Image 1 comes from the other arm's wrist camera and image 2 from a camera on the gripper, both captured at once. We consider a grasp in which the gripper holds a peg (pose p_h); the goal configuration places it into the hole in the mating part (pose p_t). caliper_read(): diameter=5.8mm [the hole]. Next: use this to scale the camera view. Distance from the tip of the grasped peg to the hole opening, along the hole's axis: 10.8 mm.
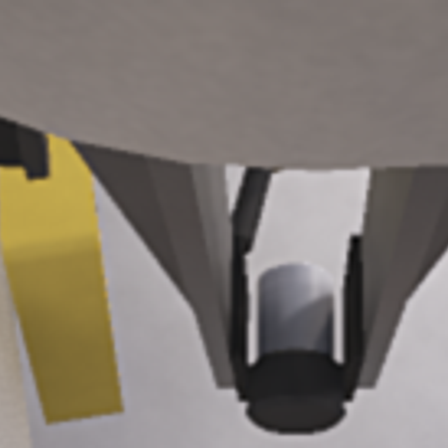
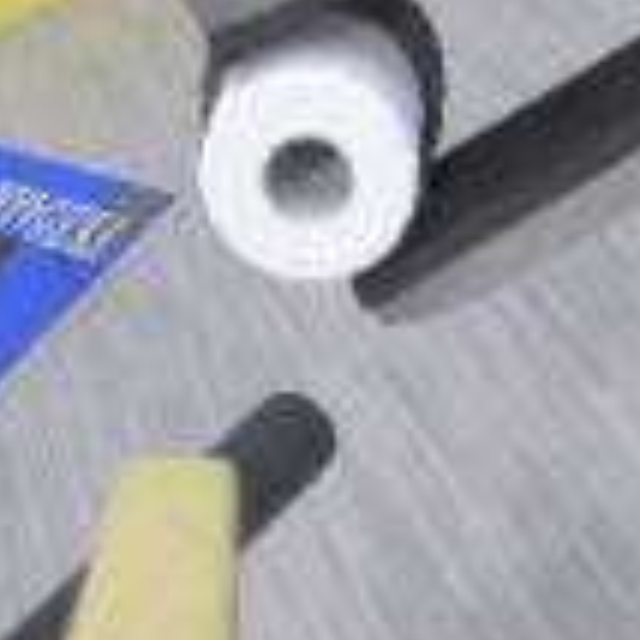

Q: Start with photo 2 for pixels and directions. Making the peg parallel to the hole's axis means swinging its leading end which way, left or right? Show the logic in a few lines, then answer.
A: Leading end at (296, 433)
10 mm back along its center line: (234, 492)
If it were straight, that would be at (286, 496)
The difference has a component of 52.1 px left
At about 17.69 px/mm, that's 52.1 / 17.69 = 2.9 mm
Its rear end leans asin(2.9 / 10) = 17° that way, so its leading end points right
So: Left
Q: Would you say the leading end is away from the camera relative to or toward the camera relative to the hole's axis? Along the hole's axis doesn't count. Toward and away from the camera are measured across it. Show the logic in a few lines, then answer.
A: Photo 2: leading end at (296, 433), hole at (308, 180)
Photo 1: leading end at (237, 246), hole at (295, 280)
Let g be the gap along the axis, d the offset away from photo 2's camera, and s the offset to the right in photo 2
s ≈ 1.8 mm
In photo 2 it looks 14.7 mm out along the axis: 0.29 g + 0.96 d - 0.02 s = 14.7
In photo 1 it looks 6.3 mm out along the axis: 0.87 g - 0.31 d + 0.38 s = 6.3
Solving: g = 10.8 mm, d = 12.1 mm
So: Away
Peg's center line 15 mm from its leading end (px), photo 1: (252, 194)
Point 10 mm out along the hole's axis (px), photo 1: (295, 231)
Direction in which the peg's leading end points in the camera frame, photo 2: [0.30, -0.36, 0.88]
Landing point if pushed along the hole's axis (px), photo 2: (305, 370)
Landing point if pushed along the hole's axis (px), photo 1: (236, 298)
